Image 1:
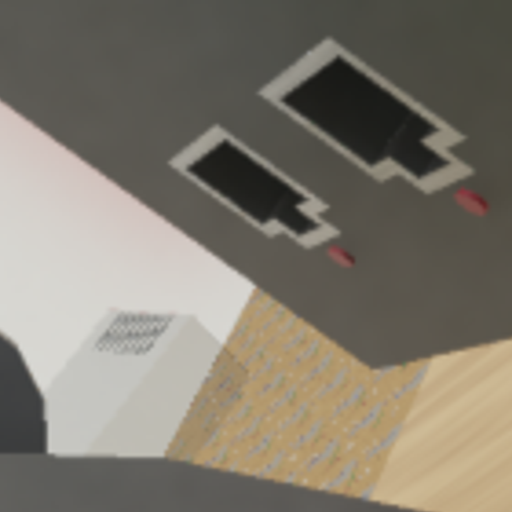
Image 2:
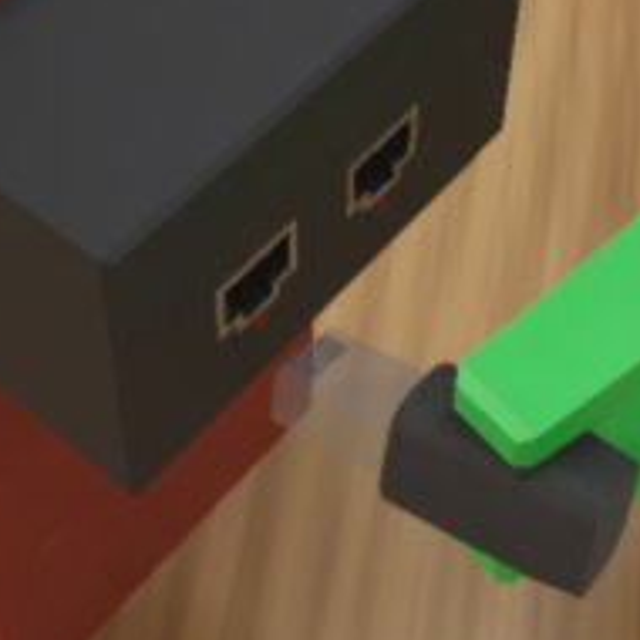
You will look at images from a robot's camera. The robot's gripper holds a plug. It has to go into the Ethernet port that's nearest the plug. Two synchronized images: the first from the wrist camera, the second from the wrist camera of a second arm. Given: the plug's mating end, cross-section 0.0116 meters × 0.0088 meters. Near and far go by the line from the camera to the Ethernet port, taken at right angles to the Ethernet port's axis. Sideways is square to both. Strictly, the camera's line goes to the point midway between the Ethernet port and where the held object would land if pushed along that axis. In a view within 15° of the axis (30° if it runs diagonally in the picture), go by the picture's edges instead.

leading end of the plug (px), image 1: (179,340)
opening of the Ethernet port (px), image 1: (245,183)
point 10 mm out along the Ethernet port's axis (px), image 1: (166,298)
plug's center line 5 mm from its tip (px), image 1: (138,392)
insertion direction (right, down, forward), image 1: [0.57, -0.81, 0.13]
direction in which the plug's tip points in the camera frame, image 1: [0.61, -0.75, 0.24]
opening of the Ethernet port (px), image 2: (257,279)
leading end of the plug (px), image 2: (299,370)
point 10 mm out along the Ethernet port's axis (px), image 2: (322,323)
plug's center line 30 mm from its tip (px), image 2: (533,490)
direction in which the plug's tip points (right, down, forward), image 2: [-0.83, -0.33, 0.46]
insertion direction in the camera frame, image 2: [-0.76, -0.44, 0.47]
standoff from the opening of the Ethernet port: 10.8 mm
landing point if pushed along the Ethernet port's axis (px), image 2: (230,321)
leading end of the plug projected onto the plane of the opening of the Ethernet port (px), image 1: (261,220)
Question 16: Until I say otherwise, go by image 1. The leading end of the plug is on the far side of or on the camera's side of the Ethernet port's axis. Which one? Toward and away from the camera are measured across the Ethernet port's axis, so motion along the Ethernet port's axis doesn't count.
far side
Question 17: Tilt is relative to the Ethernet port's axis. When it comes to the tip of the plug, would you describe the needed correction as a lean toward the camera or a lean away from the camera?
Toward
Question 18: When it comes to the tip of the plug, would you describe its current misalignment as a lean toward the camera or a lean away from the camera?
Away
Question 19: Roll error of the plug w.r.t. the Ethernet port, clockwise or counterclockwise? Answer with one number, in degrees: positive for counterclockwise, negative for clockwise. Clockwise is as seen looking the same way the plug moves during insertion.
-19.0
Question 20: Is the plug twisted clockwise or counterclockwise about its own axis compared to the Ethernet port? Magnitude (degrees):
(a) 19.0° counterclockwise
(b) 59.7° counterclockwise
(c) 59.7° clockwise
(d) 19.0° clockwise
d
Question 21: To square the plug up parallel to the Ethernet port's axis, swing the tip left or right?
left
